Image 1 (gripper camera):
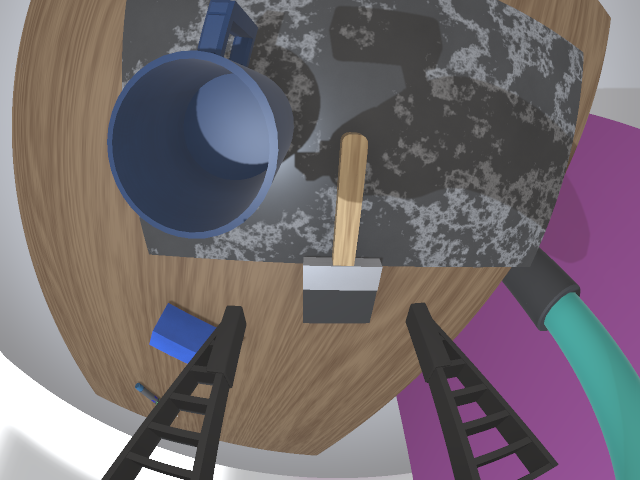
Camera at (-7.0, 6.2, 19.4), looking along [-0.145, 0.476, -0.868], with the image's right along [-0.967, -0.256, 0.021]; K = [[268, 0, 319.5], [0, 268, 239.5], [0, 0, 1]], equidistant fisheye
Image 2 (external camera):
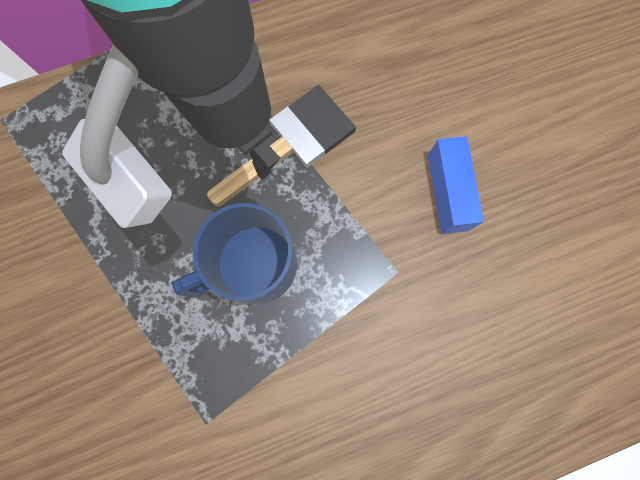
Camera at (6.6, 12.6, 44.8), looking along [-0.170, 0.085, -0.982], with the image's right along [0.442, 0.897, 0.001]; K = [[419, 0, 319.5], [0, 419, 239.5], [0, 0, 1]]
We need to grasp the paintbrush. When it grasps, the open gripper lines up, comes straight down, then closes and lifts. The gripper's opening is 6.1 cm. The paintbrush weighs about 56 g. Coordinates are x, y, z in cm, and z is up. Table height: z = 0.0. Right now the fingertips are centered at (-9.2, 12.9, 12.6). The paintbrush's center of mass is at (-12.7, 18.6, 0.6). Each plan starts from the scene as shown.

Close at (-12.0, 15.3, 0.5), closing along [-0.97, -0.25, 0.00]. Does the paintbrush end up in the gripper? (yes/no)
yes

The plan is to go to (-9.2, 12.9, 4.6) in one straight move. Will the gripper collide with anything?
No.

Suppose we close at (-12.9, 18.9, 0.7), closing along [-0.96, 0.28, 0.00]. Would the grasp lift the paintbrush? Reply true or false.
false

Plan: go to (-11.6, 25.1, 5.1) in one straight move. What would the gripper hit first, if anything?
Nothing

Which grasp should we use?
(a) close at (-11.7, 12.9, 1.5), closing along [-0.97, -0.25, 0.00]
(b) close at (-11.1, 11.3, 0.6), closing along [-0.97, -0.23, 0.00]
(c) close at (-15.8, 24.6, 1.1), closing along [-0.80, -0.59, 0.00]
(b)

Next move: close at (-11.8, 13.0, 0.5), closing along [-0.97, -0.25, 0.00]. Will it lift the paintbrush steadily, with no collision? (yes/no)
yes

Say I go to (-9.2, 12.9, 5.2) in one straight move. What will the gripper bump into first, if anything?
Nothing
